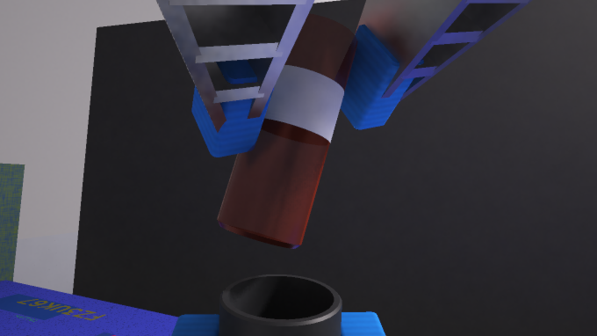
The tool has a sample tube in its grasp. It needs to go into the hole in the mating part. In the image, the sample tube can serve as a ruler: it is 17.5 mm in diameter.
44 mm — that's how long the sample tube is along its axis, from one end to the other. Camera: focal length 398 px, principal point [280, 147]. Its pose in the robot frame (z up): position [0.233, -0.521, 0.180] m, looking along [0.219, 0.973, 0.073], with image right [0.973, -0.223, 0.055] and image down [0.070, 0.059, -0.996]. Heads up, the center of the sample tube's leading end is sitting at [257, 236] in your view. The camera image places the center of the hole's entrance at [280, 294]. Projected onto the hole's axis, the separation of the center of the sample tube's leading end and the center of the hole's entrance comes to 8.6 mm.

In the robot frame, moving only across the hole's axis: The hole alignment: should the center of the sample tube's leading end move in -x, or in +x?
+x
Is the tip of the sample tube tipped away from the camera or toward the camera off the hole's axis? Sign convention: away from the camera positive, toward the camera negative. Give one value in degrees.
-9
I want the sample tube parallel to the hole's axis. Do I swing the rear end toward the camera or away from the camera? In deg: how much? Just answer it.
9° toward
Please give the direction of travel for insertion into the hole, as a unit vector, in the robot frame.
[0.05, 0.10, -0.99]
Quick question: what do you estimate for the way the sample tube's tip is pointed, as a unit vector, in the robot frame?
[-0.24, -0.01, -0.97]
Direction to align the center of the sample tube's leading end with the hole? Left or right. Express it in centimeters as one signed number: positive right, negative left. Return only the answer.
0.47
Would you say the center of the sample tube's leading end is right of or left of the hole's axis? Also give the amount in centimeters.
0.47 cm left
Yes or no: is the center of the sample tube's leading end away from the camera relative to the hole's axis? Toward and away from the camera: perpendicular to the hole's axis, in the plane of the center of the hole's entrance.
Yes
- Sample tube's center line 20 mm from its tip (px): [286, 141]
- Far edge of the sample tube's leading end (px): [257, 232]
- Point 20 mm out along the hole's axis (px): [284, 185]
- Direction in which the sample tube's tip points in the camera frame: [-0.28, 0.95, -0.13]
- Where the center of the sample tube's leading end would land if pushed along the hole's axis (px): [256, 279]
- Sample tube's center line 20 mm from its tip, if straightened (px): [260, 135]
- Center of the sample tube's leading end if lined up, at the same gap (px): [282, 247]
